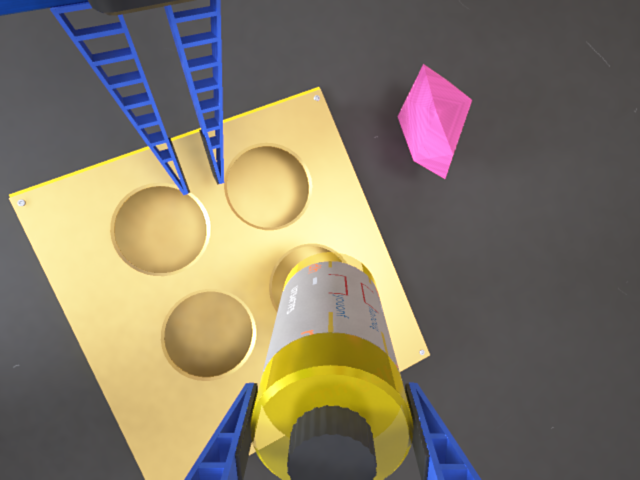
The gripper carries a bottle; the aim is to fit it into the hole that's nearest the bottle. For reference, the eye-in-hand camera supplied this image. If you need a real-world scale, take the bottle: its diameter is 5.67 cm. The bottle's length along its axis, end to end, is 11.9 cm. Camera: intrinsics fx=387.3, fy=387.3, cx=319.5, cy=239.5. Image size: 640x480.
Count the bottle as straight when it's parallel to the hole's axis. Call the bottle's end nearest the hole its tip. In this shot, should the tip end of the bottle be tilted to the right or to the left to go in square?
It should be tilted to the left.

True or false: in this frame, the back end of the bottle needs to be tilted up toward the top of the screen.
True

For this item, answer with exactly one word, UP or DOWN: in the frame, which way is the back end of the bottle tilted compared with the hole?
DOWN
